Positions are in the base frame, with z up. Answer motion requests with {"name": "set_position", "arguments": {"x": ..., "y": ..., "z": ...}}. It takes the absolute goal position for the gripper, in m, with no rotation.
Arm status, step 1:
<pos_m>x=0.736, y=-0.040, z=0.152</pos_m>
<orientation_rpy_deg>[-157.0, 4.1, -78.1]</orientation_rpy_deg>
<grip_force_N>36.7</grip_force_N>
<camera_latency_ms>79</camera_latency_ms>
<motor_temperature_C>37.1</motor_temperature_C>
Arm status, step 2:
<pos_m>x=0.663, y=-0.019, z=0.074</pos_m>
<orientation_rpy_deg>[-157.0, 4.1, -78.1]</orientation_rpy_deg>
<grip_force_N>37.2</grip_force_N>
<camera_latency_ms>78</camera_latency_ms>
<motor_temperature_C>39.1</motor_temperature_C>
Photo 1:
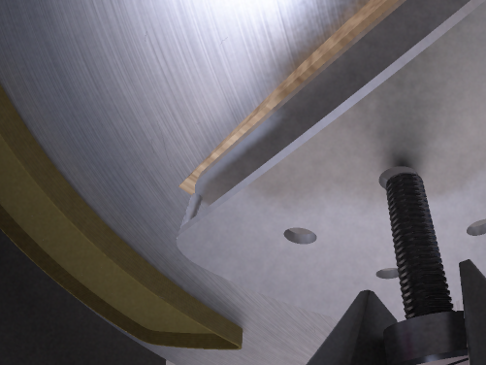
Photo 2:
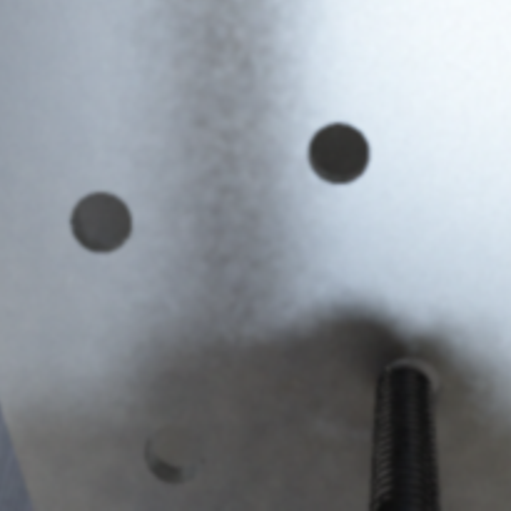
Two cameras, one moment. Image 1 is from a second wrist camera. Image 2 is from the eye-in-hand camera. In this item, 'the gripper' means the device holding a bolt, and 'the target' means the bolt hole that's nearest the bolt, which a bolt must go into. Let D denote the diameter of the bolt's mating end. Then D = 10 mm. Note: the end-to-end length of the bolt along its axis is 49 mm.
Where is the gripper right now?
x=0.663, y=-0.019, z=0.074
